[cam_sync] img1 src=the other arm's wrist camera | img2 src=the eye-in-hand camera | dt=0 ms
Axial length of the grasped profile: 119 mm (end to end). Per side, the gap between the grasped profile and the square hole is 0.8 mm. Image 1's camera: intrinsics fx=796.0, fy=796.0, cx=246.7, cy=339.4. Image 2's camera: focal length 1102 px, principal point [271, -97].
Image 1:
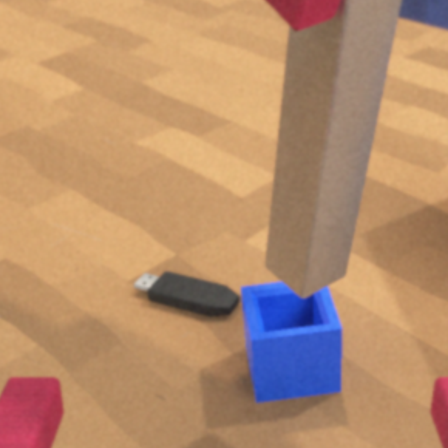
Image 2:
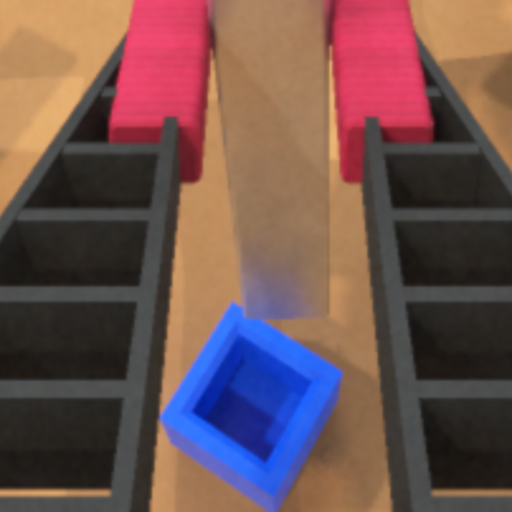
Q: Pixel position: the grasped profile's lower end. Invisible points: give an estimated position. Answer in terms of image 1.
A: [305, 270]

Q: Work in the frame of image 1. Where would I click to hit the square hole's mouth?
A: [289, 306]

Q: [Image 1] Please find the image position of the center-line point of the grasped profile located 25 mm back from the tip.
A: [317, 186]

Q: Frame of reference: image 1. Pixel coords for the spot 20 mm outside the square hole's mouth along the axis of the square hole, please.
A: [287, 247]

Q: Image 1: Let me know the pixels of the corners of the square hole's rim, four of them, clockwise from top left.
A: [256, 293], [313, 286], [324, 321], [264, 328]

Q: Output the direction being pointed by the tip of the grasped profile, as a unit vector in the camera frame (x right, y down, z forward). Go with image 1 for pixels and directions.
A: [-0.06, 0.68, 0.73]

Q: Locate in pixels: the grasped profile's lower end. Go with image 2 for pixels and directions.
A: [285, 277]

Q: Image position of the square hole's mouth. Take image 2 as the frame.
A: [252, 394]

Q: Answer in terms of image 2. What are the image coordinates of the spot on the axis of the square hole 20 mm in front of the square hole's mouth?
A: [249, 367]

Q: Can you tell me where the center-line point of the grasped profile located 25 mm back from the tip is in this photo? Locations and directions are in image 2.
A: [281, 203]

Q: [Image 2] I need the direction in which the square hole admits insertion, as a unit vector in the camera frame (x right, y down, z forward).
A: [0.01, 0.59, 0.81]

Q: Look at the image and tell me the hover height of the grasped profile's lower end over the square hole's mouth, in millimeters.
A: 23.0

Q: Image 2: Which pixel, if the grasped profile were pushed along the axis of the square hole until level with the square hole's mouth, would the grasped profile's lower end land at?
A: [285, 315]

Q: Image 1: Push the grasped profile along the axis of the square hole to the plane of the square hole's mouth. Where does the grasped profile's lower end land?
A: [306, 341]

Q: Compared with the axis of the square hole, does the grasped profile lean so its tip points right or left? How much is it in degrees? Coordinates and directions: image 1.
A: 7.4° left

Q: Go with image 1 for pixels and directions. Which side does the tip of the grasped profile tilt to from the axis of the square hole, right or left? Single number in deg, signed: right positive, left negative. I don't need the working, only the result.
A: -7.4

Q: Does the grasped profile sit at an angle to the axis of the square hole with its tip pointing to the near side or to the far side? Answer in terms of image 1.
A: far side

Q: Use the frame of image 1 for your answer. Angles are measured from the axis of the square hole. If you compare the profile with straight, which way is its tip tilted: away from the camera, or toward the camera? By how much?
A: Away from the camera, 6.6 degrees

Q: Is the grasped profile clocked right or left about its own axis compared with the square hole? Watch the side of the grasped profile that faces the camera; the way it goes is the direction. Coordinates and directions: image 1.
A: right

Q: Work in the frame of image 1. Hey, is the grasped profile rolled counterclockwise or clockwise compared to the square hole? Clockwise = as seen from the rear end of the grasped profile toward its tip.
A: counterclockwise

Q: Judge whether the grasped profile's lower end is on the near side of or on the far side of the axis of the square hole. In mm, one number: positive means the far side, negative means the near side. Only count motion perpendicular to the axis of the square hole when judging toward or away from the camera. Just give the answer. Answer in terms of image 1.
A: -15.1

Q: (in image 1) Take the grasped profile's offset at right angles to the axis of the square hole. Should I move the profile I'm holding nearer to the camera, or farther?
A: I should move it farther.

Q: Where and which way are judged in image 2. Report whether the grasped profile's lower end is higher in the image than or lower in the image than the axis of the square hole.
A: higher

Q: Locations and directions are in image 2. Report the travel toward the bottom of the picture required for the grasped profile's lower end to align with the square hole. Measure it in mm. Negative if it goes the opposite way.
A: 14.4

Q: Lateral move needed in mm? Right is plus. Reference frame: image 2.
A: -6.4 mm
